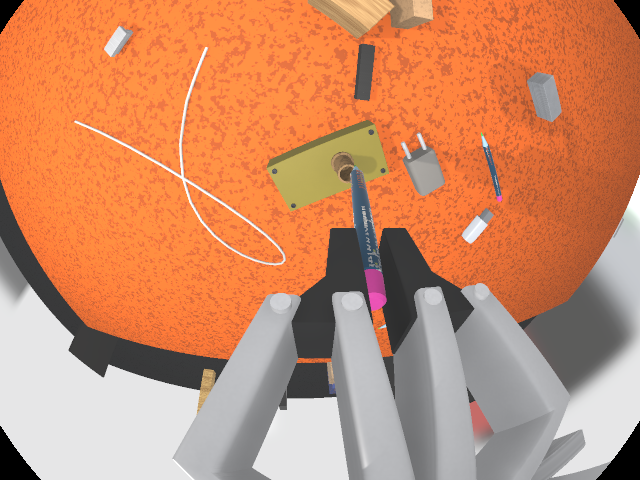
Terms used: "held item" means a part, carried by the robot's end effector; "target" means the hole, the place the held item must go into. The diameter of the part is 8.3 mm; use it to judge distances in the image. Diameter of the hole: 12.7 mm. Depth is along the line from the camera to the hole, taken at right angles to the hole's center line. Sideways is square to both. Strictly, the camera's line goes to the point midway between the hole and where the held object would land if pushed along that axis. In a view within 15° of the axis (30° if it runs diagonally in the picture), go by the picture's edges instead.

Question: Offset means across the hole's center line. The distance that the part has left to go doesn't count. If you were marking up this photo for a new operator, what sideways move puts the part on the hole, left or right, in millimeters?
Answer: Left, 7.6 mm

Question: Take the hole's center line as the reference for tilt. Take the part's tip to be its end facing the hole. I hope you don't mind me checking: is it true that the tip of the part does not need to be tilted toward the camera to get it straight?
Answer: No

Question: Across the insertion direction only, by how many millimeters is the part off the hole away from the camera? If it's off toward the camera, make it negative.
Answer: -10.7 mm

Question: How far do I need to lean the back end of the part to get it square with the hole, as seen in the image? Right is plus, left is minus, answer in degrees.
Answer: 8°
